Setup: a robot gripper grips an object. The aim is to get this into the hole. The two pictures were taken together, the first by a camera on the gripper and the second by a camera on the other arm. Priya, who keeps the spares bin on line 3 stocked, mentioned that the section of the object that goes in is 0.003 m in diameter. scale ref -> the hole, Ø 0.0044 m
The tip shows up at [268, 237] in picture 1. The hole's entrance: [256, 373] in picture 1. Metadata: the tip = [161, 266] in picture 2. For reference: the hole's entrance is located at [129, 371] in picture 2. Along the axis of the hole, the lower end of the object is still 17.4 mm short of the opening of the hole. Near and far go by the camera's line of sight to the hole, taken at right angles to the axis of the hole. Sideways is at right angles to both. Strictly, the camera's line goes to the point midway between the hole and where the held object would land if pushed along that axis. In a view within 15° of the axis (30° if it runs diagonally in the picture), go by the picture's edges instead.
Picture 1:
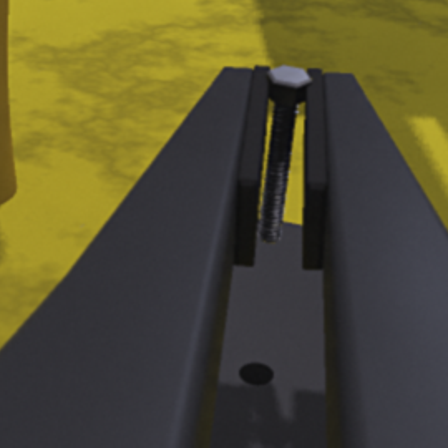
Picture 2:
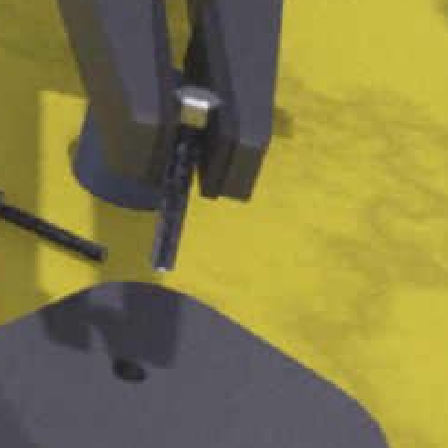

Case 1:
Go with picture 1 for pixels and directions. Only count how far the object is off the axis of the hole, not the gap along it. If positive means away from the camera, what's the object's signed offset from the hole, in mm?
+3 mm
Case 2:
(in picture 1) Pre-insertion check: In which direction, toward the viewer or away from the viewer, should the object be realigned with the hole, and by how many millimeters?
Toward the viewer, 3 mm
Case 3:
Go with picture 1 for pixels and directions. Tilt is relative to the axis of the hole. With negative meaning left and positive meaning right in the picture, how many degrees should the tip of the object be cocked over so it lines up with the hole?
2°
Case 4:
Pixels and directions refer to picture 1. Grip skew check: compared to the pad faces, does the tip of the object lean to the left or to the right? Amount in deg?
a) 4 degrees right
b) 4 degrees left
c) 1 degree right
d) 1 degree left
b
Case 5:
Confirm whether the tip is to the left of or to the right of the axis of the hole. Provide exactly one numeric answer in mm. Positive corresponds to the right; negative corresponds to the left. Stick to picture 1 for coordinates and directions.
0
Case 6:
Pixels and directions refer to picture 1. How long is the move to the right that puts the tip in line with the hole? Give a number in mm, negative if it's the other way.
0
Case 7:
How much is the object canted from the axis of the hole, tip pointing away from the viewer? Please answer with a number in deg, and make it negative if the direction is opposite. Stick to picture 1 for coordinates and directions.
3
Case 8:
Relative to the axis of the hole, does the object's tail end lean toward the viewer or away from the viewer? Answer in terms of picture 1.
Toward
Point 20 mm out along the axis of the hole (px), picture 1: [268, 231]
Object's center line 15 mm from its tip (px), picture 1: [282, 128]
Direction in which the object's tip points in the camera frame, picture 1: [-0.11, 0.94, 0.34]
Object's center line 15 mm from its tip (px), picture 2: [186, 151]
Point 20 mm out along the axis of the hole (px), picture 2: [165, 234]
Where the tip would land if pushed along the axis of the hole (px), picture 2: [129, 386]
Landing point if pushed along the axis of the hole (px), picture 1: [258, 358]
